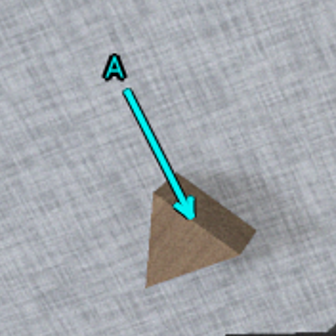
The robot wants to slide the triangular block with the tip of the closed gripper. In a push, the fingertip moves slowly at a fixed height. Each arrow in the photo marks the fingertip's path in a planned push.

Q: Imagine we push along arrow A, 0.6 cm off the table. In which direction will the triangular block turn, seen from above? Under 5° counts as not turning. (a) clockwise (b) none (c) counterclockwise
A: b

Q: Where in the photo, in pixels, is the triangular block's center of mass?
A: (190, 233)

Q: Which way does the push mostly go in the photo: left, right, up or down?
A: down
